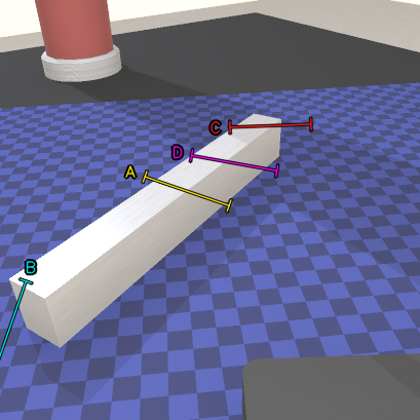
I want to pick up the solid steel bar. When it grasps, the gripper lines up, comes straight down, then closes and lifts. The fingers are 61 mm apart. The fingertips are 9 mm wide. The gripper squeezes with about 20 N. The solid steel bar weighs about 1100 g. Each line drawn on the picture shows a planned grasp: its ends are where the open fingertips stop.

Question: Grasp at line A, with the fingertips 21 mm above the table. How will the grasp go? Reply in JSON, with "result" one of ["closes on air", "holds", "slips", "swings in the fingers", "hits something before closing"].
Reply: {"result": "holds"}
